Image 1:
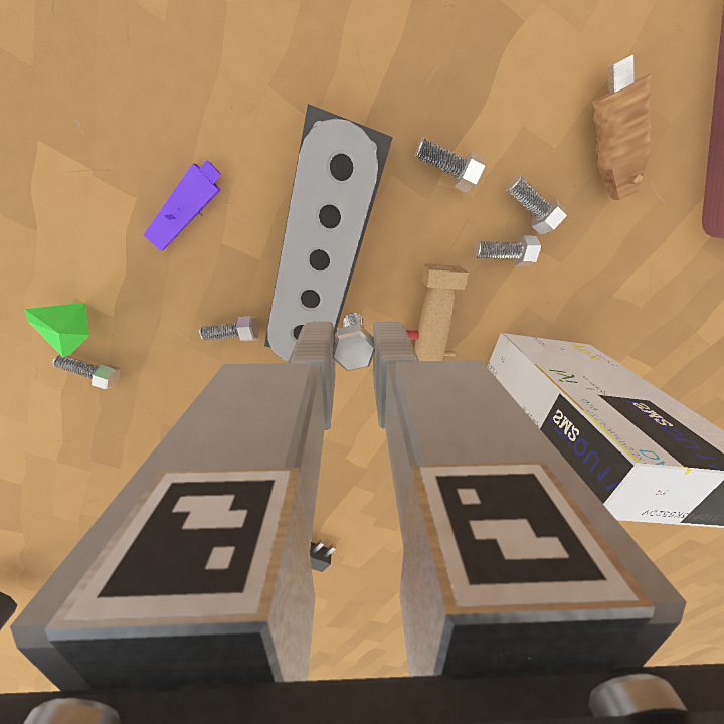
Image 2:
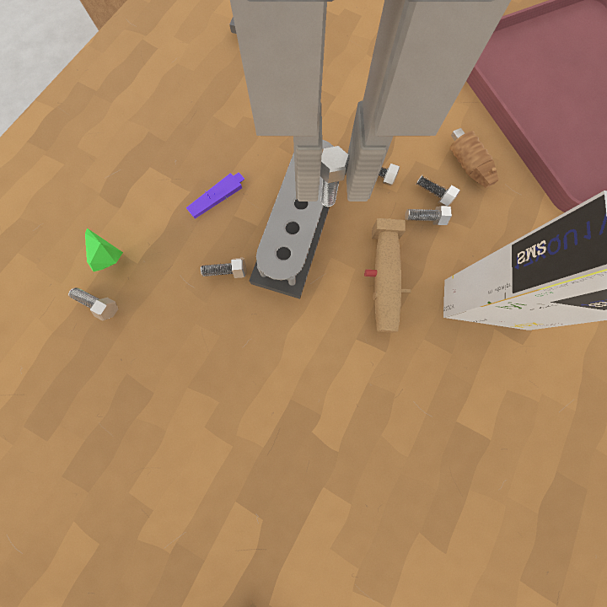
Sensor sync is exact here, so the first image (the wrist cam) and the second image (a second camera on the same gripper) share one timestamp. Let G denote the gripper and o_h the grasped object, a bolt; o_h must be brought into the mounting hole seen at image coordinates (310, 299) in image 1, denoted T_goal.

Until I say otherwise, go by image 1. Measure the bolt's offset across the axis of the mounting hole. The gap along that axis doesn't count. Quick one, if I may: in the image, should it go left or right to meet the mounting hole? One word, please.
left
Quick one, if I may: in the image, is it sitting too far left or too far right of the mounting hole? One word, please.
right
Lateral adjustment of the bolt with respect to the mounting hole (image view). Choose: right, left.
Left
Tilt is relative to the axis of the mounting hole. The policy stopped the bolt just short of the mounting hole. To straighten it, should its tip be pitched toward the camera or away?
Its tip should be pitched toward the camera.
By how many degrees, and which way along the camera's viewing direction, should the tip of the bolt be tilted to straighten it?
3° toward the camera
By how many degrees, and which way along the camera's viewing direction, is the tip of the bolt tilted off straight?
3° away from the camera
